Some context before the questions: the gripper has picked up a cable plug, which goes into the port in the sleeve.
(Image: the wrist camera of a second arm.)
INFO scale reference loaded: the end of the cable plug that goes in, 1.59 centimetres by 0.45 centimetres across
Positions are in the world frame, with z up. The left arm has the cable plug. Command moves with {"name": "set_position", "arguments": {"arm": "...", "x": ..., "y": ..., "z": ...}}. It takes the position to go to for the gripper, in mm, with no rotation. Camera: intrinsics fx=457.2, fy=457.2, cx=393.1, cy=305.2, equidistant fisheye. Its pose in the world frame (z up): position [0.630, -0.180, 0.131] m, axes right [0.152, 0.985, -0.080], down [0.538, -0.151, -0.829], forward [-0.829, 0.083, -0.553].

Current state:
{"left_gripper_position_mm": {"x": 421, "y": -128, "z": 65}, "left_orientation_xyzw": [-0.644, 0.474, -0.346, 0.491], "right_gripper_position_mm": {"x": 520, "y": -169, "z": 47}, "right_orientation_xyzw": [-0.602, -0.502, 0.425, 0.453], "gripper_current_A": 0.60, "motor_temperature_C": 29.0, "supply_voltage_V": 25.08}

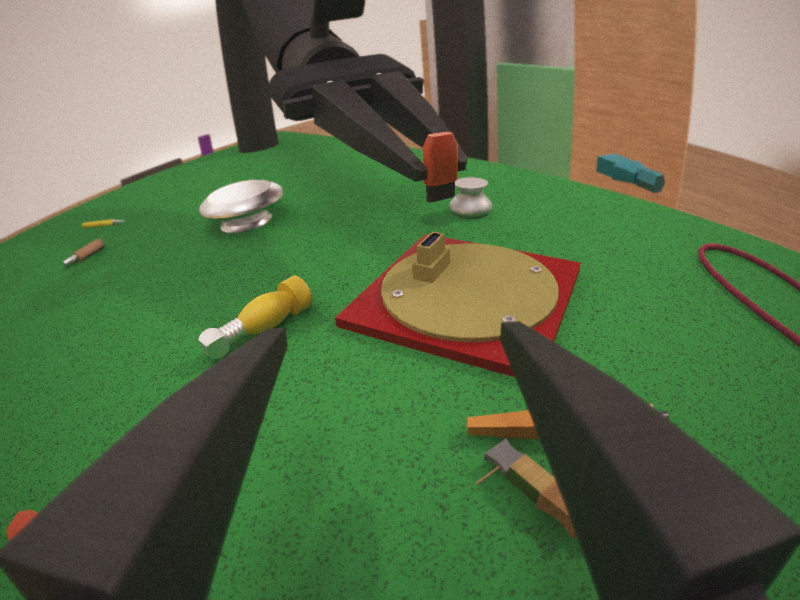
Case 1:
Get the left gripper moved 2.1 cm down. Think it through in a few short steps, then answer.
Now at {"x": 421, "y": -128, "z": 65}
Move by {"x": 0, "y": 0, "z": -21}
x: 421 + 0 = 421
y: -128 + 0 = -128
z: 65 - 21 = 44
Answer: {"name": "set_position", "arguments": {"arm": "left", "x": 421, "y": -128, "z": 44}}
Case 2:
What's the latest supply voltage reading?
25.08 V
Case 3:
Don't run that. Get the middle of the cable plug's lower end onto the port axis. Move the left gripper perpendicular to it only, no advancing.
{"name": "set_position", "arguments": {"arm": "left", "x": 421, "y": -134, "z": 65}}
